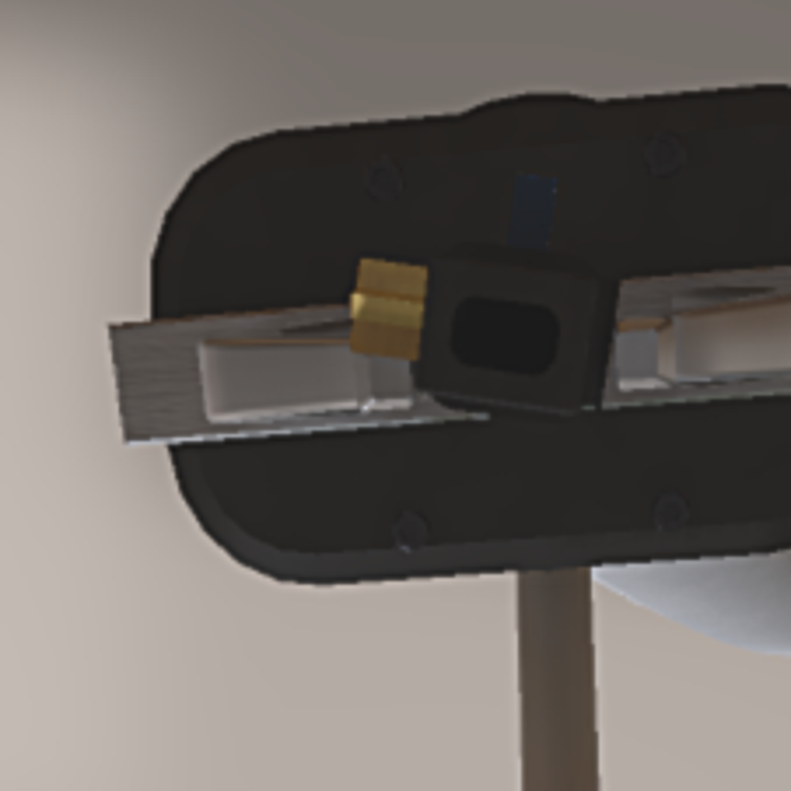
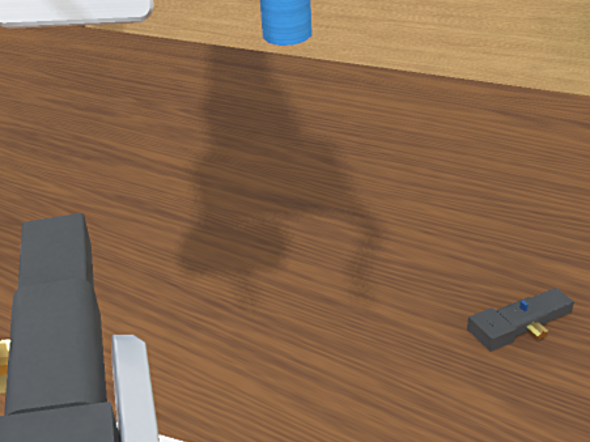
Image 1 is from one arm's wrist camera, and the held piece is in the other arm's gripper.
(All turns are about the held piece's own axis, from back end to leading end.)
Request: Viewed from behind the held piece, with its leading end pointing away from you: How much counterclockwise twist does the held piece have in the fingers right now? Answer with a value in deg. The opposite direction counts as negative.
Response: 12
